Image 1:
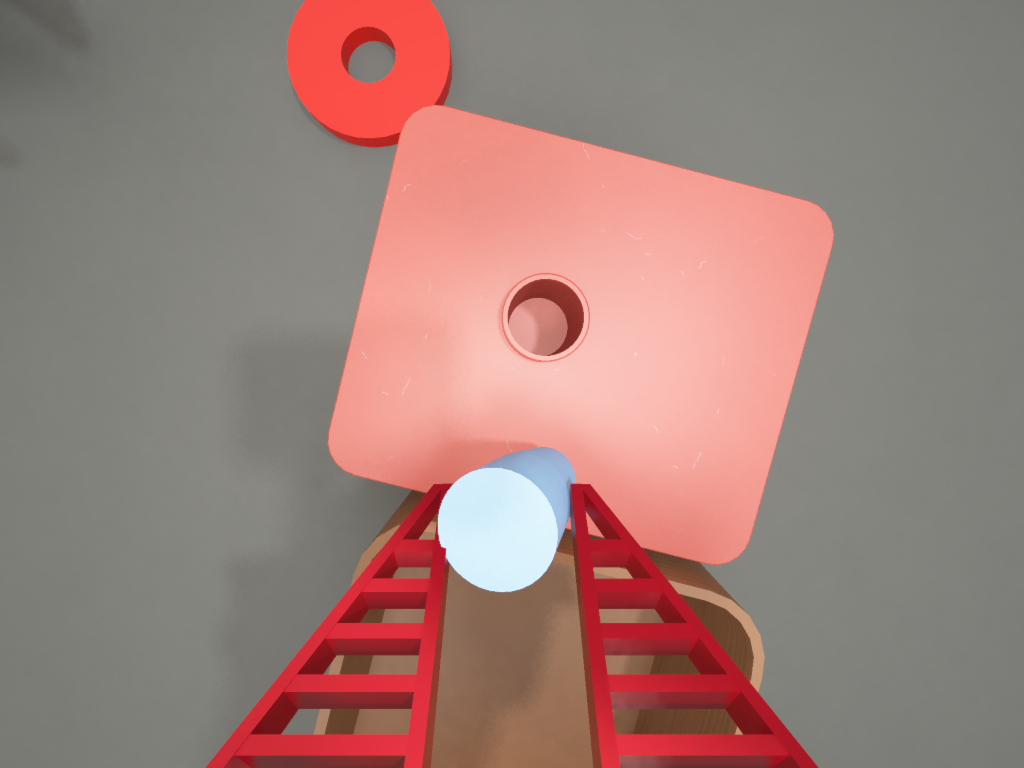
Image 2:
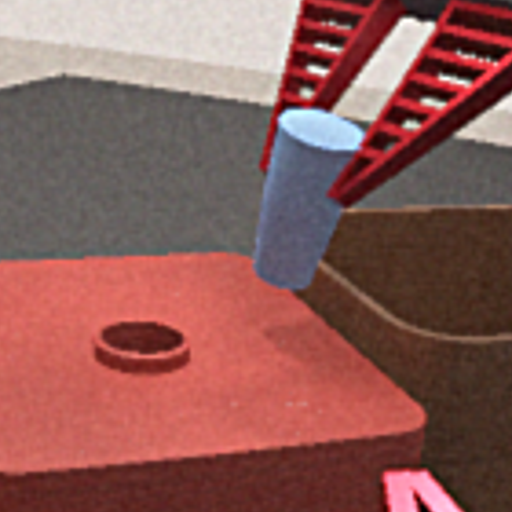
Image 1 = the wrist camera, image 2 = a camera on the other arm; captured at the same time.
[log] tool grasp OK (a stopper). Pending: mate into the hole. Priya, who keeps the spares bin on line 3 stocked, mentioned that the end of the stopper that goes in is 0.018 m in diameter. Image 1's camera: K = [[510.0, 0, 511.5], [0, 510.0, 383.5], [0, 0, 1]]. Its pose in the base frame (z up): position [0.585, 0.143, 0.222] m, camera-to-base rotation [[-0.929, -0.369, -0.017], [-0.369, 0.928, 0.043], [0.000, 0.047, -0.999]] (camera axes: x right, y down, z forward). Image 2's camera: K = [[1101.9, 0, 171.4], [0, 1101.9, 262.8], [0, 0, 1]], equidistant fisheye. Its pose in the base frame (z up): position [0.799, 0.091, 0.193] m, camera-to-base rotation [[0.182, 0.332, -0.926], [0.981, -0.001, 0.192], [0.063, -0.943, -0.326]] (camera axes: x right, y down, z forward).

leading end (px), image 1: (544, 478)
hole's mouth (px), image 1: (545, 317)
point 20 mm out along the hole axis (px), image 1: (552, 309)
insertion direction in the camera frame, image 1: [0.00, -0.05, 1.00]
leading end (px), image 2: (282, 272)
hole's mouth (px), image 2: (142, 337)
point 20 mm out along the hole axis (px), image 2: (147, 250)
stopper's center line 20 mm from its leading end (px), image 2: (303, 198)
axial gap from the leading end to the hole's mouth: 10.3 mm
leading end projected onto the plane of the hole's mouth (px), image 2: (277, 313)
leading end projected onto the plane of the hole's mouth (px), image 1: (541, 468)

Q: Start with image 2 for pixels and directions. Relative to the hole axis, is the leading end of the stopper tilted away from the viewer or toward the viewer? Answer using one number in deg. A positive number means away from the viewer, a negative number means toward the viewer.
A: +13

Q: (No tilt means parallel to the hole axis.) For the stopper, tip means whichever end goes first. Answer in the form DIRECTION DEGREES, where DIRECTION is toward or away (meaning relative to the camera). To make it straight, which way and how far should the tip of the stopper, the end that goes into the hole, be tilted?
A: toward 13

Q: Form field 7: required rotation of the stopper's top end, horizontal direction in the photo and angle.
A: Left, 8°

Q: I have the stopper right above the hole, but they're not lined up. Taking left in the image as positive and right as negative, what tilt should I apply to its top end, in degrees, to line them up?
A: 8°

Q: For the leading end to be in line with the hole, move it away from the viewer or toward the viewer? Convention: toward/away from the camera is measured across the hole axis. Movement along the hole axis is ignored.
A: toward

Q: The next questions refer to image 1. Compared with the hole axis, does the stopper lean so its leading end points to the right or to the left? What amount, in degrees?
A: 15° right

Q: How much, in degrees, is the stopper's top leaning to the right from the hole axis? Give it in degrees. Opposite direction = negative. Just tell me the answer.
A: -15
